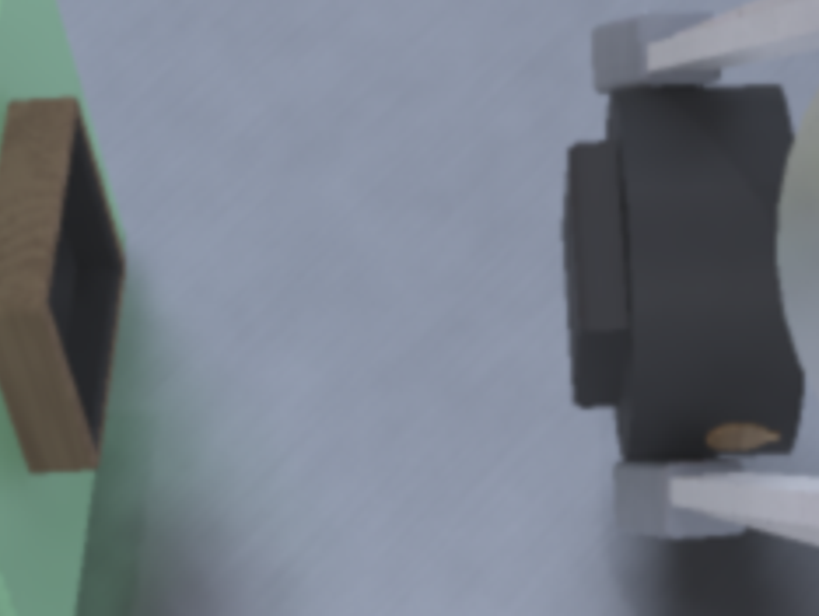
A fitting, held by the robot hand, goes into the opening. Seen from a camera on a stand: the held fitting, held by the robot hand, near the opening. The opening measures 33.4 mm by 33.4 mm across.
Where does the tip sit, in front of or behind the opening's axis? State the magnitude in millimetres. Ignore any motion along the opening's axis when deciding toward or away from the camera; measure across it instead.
Unclear from this view: probably between 7.0 mm in front and 3.0 mm behind. I'd look again from closer, or from another side.
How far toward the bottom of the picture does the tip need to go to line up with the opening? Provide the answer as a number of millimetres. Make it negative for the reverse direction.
-3.1
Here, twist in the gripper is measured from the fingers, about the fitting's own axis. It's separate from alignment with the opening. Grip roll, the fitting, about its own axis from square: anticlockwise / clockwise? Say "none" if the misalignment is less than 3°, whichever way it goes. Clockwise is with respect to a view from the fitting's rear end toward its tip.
Clockwise
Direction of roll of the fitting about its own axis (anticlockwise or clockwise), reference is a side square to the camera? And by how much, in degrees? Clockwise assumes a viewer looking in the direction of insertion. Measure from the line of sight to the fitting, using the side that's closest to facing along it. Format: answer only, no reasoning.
24° clockwise
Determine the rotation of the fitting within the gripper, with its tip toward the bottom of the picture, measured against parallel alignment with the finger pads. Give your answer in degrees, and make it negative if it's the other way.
-1
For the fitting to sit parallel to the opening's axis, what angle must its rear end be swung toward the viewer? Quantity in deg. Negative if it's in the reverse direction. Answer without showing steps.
+8
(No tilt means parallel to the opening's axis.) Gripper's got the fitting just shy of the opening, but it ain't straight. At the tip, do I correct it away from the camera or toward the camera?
Away
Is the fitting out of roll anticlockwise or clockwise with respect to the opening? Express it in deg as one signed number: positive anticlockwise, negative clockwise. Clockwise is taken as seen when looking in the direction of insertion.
+16
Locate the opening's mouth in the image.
(87, 282)
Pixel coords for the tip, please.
(570, 277)
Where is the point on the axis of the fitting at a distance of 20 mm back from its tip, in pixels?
(706, 271)
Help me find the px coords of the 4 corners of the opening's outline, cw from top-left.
(77, 121), (121, 266), (96, 444), (49, 300)
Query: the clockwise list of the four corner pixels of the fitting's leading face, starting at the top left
(567, 148), (579, 328), (572, 403), (561, 229)
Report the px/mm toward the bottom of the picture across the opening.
6.9
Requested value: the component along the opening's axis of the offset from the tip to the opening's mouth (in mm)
71.0
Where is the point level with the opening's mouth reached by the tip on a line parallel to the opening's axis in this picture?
(89, 304)
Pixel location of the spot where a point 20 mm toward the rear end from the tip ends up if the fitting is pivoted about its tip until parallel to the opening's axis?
(707, 269)
